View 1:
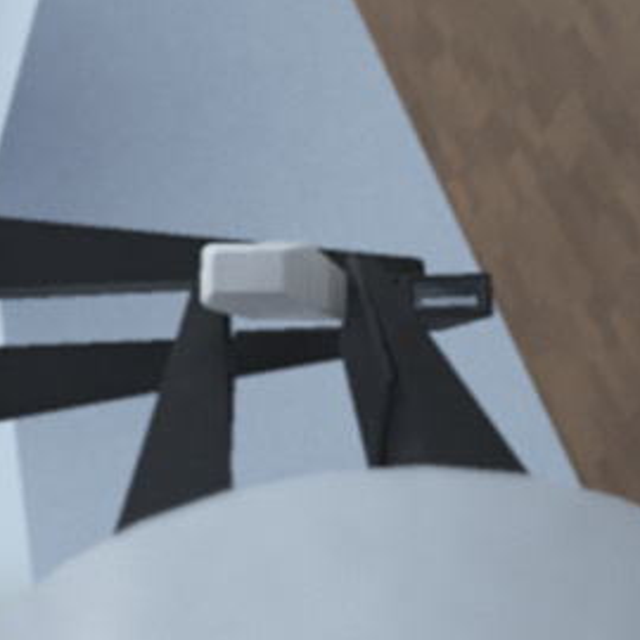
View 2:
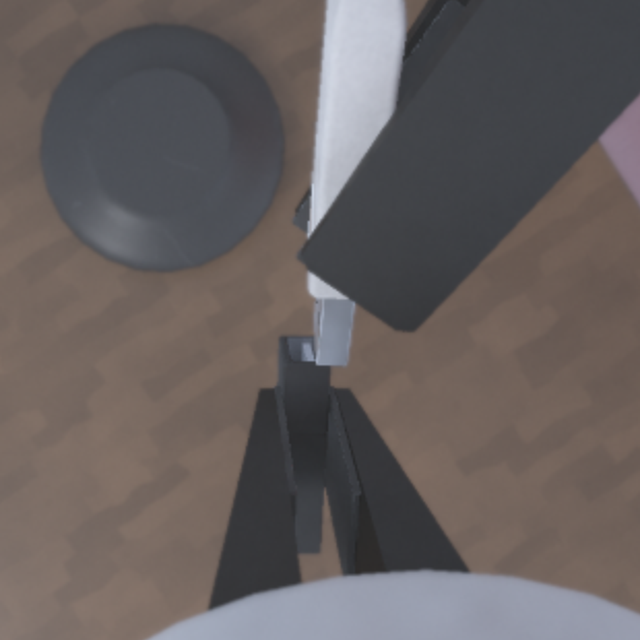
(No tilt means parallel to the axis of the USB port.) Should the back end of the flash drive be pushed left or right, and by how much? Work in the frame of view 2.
Left, 2°

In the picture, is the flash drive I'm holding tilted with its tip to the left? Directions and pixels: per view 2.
Yes

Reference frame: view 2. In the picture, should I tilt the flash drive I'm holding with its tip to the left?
No

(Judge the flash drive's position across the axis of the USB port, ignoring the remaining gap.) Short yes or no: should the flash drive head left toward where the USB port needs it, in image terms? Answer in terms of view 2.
Yes

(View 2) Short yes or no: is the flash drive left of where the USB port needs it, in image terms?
No

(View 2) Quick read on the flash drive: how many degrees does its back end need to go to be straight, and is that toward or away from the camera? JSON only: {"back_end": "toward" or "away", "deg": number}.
{"back_end": "away", "deg": 15}

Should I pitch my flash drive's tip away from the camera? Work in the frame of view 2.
No.

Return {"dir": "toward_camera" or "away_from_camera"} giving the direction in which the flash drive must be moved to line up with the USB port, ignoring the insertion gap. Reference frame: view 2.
{"dir": "away_from_camera"}

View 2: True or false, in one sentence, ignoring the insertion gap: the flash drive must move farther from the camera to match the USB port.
True, it must move farther from the camera.

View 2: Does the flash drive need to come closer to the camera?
No.
